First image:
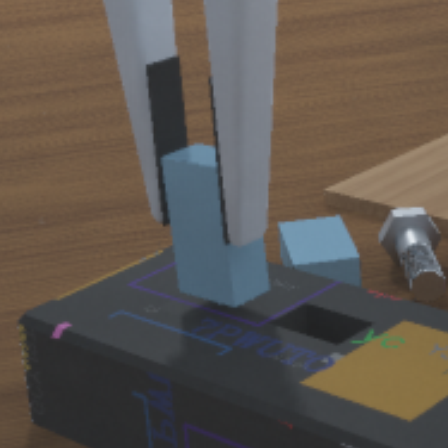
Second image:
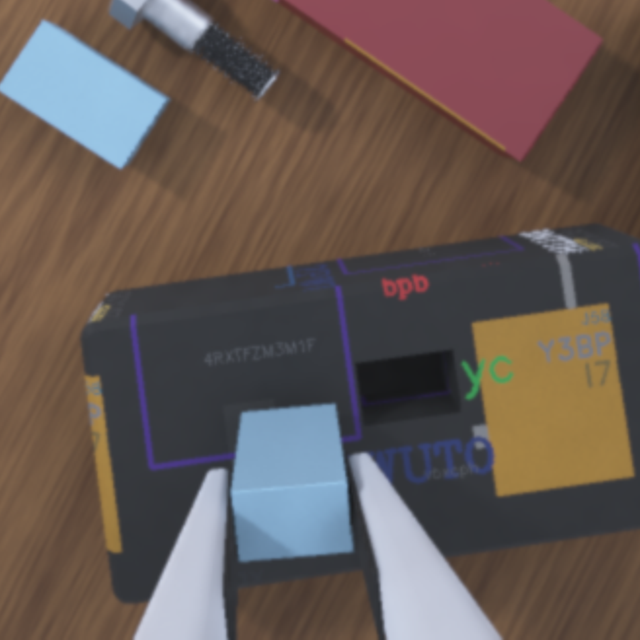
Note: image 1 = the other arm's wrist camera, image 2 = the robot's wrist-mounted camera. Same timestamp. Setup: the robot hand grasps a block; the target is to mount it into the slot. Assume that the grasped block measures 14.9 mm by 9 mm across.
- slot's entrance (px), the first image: (321, 323)
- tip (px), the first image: (224, 291)
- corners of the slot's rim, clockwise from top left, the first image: (268, 323), (305, 303), (375, 323), (337, 345)
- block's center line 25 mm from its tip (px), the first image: (208, 164)
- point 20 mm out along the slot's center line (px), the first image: (313, 219)
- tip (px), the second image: (291, 435)
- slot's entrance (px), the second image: (408, 387)
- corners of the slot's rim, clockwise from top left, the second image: (355, 363), (453, 349), (462, 412), (363, 426)
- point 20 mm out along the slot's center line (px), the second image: (434, 437)
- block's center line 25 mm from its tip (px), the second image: (292, 515)
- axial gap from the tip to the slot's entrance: 2.9 mm
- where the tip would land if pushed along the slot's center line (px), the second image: (290, 428)
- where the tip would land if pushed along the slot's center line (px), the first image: (225, 305)
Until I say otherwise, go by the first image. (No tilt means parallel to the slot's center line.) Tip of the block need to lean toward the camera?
No
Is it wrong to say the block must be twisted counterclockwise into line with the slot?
No
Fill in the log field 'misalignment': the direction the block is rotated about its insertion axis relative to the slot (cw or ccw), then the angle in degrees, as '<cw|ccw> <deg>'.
cw 2
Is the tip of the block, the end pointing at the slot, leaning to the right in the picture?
Yes
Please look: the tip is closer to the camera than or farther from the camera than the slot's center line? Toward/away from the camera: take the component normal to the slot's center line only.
farther
